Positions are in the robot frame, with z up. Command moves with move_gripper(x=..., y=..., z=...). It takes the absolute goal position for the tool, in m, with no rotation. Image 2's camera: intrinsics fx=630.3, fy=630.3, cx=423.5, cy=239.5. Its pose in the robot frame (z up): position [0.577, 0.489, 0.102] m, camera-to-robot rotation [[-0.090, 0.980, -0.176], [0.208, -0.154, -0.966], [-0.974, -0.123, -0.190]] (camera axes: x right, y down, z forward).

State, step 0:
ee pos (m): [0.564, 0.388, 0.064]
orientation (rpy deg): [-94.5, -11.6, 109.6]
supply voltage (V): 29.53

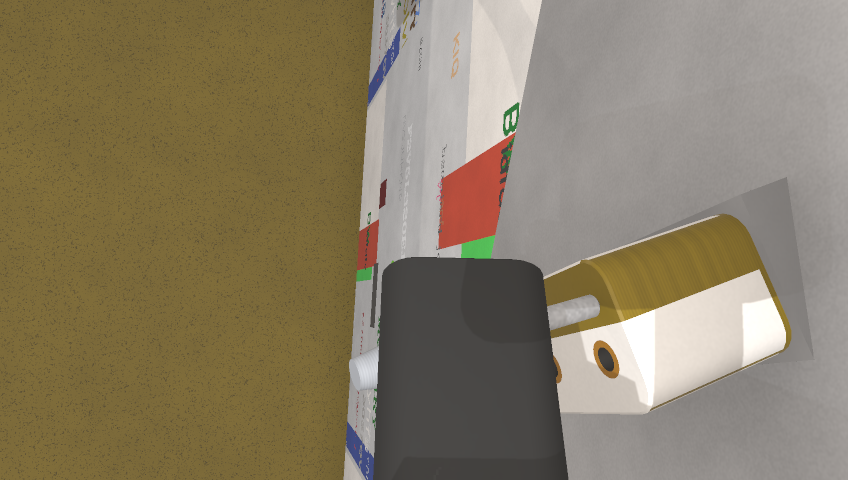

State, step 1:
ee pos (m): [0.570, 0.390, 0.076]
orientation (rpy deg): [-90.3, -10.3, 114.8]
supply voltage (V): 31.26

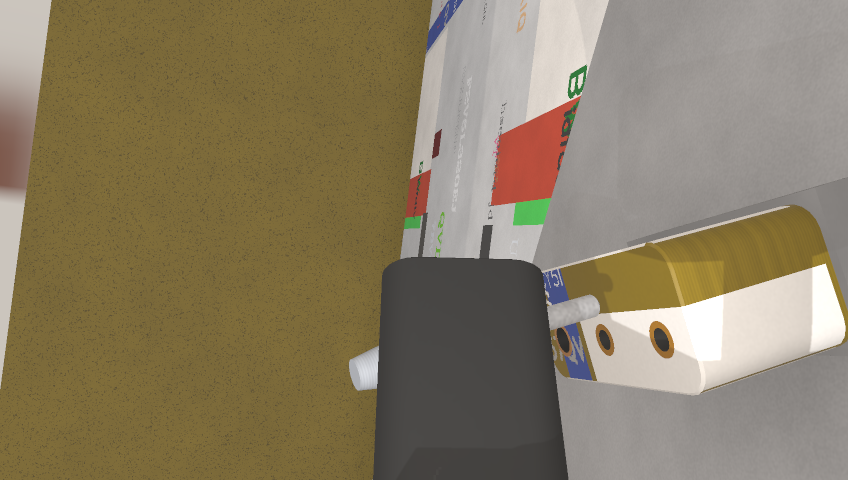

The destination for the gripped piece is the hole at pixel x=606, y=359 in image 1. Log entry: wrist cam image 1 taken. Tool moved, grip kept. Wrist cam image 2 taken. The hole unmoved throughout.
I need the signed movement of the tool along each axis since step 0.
[0.006, 0.002, 0.012]
